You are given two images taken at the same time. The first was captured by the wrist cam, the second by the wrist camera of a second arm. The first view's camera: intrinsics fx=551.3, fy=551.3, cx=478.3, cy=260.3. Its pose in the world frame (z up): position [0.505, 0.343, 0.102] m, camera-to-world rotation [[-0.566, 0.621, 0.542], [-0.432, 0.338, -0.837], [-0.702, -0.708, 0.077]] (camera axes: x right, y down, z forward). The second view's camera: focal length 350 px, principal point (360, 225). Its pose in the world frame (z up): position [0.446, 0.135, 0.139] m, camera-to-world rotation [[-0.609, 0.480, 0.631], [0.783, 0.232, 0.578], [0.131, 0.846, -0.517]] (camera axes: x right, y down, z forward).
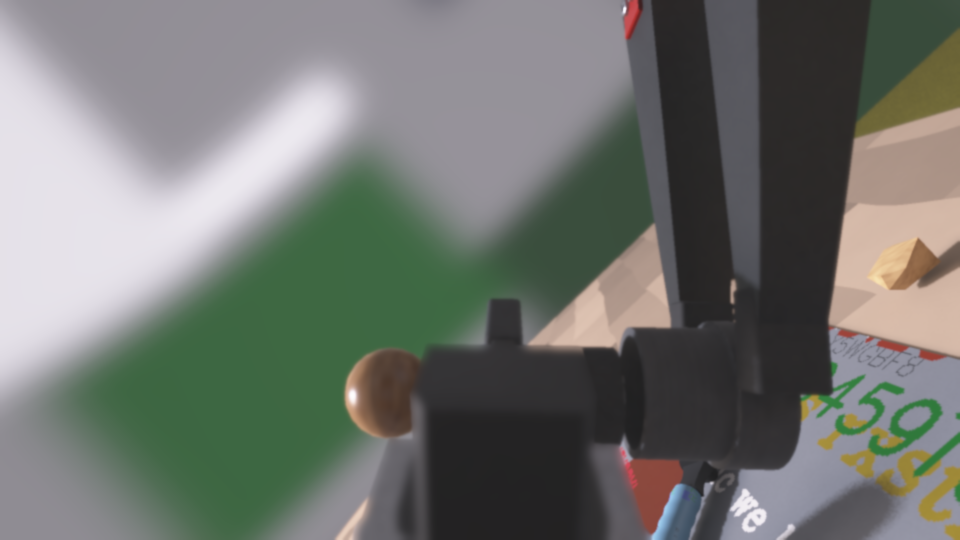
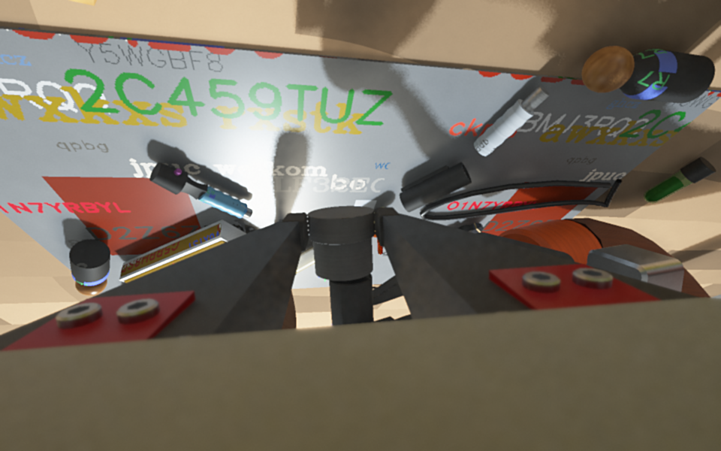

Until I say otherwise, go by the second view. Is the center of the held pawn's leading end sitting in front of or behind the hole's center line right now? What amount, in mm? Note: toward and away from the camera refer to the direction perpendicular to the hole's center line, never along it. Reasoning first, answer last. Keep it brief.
The second view: leading end at (350, 276), hole at (344, 269)
The first view: leading end at (615, 397), hole at (630, 391)
Let g be the gap along the axis, d the offset away from the second view's camera, and s the offset to the right in the second view
s ≈ 2.9 mm
In the second view it looks 3.3 mm out along the axis: 0.94 g - 0.34 d = 3.3
In the first view it looks 1.4 mm across the axis (down is positive): 1.0 d + 0.08 s = 1.4
Solving: g = 3.9 mm, d = 1.2 mm
So: behind, 1.2 mm
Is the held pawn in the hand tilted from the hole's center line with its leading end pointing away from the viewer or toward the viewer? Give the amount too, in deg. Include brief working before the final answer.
Leading end at (350, 276)
20 mm back along its center line: (352, 312)
If it were straight, that would be at (352, 312)
The difference has a component of 0.0 px toward the viewer
At about 0.91 px/mm, that's 0.0 / 0.91 = 0.0 mm
Its back end leans asin(0.0 / 20) = 0° that way
So: 0 deg
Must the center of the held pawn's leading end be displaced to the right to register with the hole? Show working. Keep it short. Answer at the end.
Leading end at (350, 276), hole at (344, 269)
Gap along the axis ≈ 3.9 mm
Pushed straight in, it lands at (350, 268)
Its miss has a component of 5.8 px to the right
Scale that way ≈ 2.01 px/mm
Offset = 5.8 / 2.01 = 2.9 mm
So: no
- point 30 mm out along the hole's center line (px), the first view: (496, 388)
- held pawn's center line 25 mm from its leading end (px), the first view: (501, 394)
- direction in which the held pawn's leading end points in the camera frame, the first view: [1.00, 0.01, -0.05]
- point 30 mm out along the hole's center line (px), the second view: (347, 324)
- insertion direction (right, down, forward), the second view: [-0.05, -0.97, -0.23]
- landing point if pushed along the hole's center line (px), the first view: (633, 397)
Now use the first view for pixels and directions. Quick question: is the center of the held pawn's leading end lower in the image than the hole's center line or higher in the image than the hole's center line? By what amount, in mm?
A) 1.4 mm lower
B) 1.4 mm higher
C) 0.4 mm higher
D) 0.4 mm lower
A
